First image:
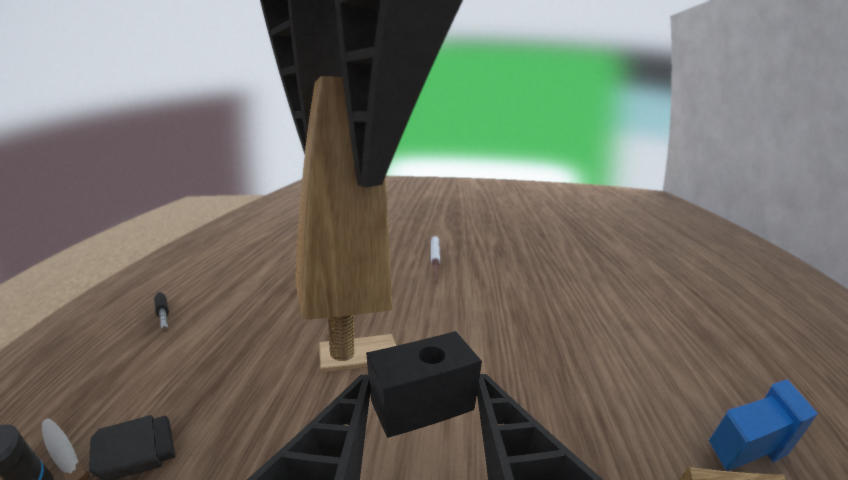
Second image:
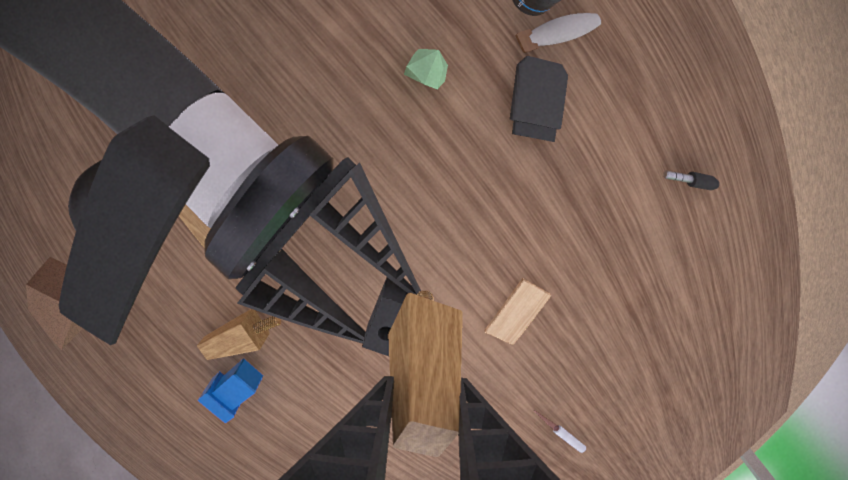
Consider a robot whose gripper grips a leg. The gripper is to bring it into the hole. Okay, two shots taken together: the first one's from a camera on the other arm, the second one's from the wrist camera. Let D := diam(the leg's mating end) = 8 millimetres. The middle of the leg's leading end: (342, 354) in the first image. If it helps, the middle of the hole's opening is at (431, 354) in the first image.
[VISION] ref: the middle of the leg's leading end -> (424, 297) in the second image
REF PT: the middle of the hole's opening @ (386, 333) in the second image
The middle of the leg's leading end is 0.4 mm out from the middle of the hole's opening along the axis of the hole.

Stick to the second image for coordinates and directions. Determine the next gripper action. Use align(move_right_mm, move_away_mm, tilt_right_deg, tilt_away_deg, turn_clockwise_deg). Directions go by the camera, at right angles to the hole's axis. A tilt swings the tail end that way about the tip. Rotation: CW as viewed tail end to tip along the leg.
align(-17.0, 22.5, 0, -5, 0)
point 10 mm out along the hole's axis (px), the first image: (432, 329)
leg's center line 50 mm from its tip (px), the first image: (341, 195)
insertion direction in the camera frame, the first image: [-0.02, 0.93, 0.37]
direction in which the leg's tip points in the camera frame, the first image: [-0.08, 0.95, 0.31]
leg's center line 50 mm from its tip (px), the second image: (424, 372)
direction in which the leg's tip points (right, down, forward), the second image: [0.00, -0.39, 0.92]
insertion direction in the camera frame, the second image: [-0.01, -0.30, 0.95]
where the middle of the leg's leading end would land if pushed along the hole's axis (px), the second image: (424, 296)
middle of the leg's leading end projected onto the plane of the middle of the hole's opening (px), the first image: (342, 355)
